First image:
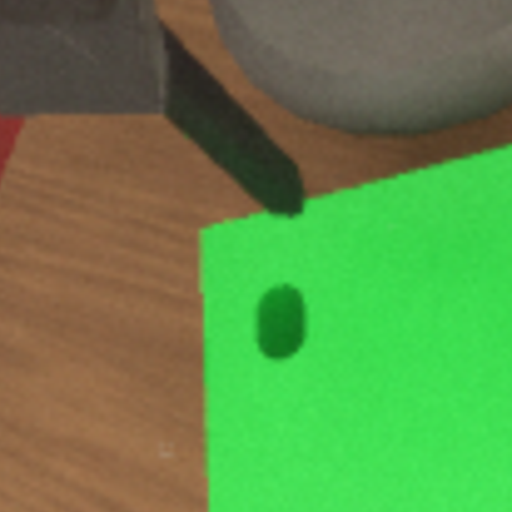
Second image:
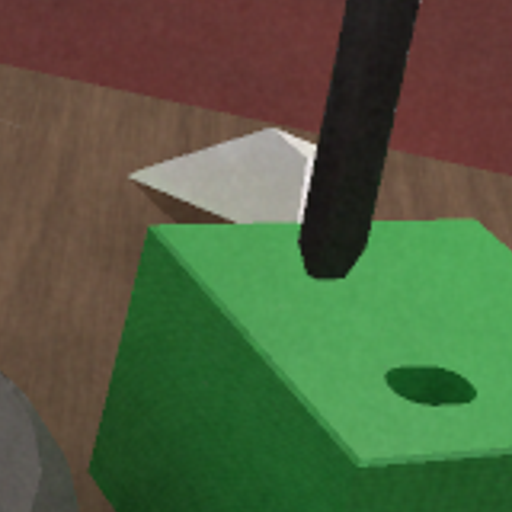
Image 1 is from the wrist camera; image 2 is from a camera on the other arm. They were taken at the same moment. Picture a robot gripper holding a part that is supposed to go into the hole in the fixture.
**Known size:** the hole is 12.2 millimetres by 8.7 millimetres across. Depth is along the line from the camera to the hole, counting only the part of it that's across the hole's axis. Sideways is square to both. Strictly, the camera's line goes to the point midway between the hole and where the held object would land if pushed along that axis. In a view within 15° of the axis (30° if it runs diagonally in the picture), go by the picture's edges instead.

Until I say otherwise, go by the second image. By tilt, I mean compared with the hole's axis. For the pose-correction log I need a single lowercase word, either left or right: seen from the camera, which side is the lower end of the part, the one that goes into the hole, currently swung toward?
right
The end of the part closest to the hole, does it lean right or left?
It leans right.
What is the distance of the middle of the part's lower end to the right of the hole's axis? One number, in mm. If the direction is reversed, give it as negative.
-16.1
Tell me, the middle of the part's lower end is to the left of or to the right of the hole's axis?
left
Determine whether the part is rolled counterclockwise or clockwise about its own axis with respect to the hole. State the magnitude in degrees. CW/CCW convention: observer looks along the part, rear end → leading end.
2° clockwise
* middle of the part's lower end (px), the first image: (294, 200)
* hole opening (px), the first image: (280, 322)
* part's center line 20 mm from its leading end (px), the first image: (227, 133)
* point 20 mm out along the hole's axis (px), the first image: (211, 283)
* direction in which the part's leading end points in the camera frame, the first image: [0.44, 0.24, 0.87]
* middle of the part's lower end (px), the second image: (326, 273)
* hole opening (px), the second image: (430, 385)
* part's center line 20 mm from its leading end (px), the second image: (357, 123)
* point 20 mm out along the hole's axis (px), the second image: (477, 244)
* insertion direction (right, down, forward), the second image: [-0.21, 0.88, 0.43]
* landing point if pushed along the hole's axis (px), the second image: (303, 351)
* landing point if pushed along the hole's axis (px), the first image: (328, 227)
